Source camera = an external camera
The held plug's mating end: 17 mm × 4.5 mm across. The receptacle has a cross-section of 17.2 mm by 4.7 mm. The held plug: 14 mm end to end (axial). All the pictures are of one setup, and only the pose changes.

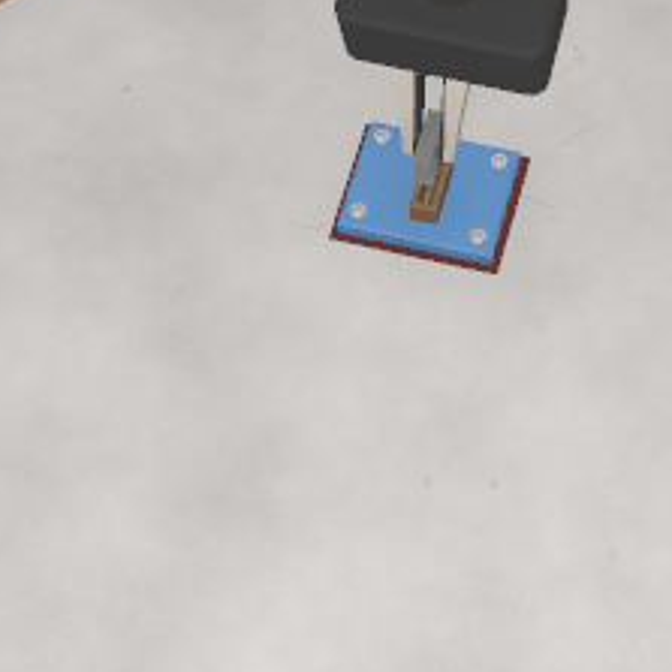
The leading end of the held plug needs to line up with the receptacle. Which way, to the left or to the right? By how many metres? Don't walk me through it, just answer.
0.0000 m
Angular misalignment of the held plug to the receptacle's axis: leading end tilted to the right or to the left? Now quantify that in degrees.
0°
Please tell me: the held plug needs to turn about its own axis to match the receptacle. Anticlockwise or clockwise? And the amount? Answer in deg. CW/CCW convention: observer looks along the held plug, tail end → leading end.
0°
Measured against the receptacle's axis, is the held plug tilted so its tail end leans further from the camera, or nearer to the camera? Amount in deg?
0°
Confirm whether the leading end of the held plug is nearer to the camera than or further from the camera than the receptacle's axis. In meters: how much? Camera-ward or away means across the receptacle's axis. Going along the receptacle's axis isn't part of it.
0.0000 m
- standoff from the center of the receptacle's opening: 0.0109 m

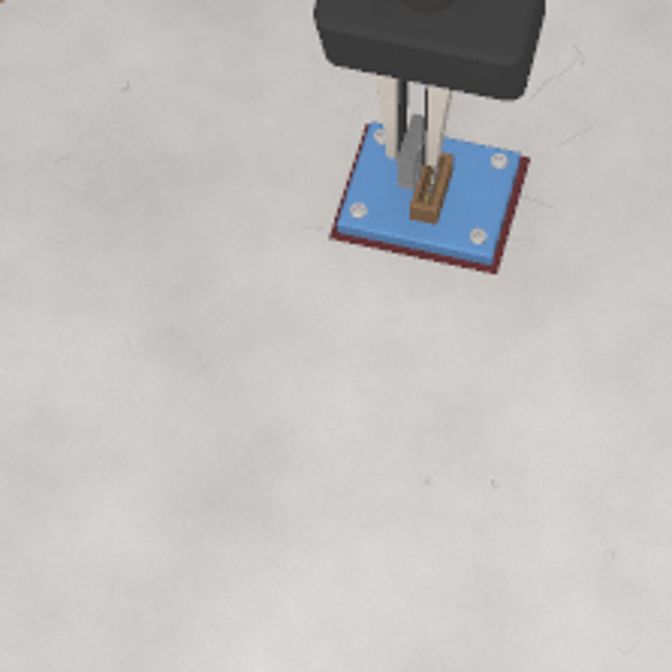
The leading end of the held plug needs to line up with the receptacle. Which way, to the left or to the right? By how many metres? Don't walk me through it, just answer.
right, 0.0053 m
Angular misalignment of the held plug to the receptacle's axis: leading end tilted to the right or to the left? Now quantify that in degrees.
left, 2°
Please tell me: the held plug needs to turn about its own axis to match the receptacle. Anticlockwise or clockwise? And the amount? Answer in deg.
0°
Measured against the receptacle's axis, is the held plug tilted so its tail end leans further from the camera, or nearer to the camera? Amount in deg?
further, 5°
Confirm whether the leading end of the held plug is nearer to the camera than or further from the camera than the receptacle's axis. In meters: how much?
further, 0.0010 m
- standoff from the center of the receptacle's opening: 0.0065 m

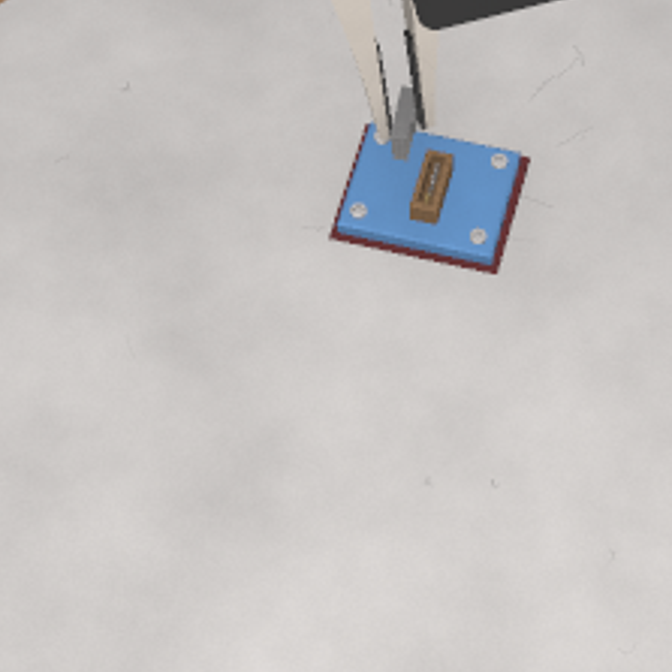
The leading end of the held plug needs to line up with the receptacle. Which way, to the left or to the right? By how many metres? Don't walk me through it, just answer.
right, 0.0069 m
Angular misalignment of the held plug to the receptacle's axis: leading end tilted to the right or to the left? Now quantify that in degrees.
0°
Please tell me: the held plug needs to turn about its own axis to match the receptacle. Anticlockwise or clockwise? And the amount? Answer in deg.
clockwise, 4°
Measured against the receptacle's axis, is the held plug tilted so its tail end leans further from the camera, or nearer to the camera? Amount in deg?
0°
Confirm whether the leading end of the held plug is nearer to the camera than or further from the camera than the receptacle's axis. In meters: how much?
further, 0.0144 m
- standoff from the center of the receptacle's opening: 0.0023 m

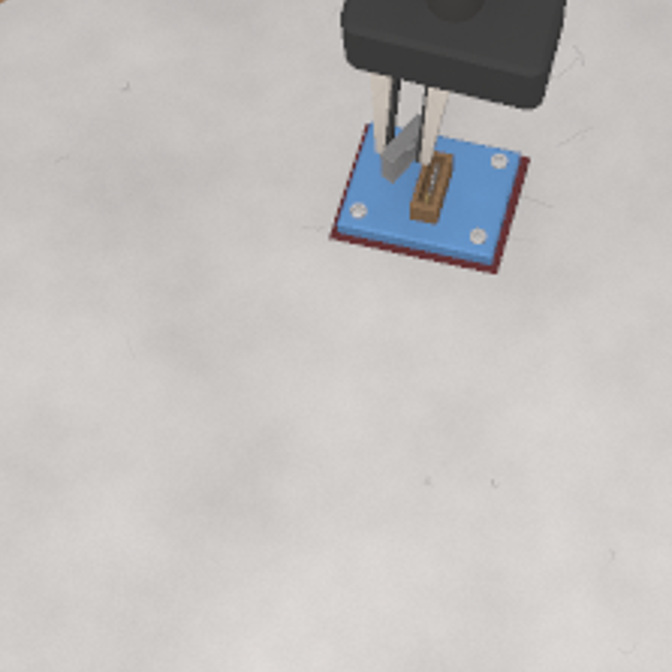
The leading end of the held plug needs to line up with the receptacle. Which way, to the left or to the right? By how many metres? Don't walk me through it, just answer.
right, 0.0078 m
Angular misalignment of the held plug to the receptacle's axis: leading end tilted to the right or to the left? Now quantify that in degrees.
left, 3°
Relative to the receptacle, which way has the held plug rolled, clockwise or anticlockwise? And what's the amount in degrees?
clockwise, 23°
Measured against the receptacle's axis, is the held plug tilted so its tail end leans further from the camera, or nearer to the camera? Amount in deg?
nearer, 1°
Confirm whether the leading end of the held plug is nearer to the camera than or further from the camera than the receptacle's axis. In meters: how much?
further, 0.0058 m
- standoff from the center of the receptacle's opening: 0.0022 m

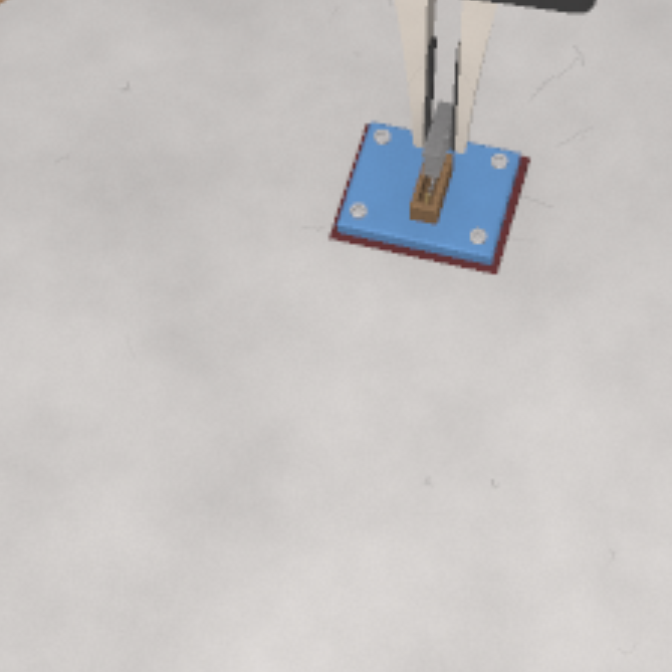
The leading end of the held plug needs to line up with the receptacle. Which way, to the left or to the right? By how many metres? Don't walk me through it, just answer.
left, 0.0026 m
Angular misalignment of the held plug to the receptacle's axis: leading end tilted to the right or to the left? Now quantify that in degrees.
left, 2°
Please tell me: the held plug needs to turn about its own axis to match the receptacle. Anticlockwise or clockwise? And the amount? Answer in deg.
anticlockwise, 1°
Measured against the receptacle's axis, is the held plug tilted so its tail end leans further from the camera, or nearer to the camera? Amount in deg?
nearer, 1°
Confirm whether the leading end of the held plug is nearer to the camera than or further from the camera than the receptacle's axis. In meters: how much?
nearer, 0.0011 m
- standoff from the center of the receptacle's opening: 0.0170 m

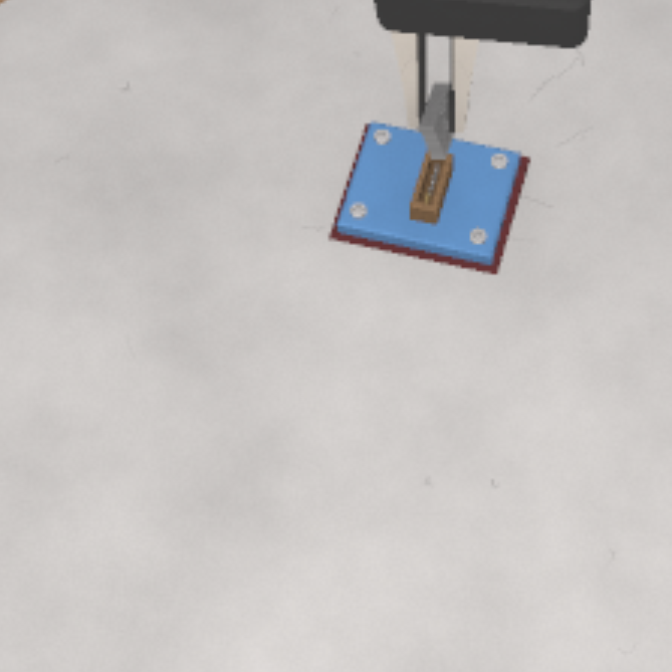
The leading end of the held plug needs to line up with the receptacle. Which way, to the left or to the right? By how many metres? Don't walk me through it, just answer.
left, 0.0051 m
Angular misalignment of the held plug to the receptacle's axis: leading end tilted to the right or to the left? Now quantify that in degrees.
right, 13°
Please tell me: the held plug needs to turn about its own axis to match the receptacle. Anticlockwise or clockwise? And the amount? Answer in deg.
clockwise, 1°
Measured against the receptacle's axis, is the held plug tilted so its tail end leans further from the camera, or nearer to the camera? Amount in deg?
further, 14°
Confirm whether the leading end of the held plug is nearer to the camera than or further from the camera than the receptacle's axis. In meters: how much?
further, 0.0025 m
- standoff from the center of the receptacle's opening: 0.0193 m

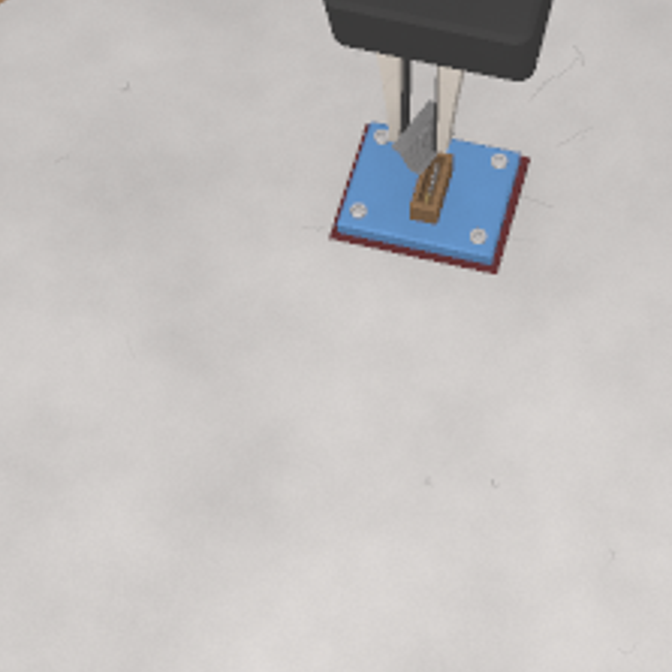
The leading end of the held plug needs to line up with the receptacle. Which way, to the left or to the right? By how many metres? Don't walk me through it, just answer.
left, 0.0008 m
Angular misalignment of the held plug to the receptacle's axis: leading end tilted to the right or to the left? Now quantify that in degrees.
right, 17°
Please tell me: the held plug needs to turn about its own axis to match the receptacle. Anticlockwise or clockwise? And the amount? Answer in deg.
anticlockwise, 24°
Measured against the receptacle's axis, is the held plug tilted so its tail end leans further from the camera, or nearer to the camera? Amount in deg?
further, 5°
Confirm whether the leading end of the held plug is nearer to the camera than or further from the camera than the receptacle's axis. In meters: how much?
further, 0.0026 m
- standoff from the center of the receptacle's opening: 0.0117 m
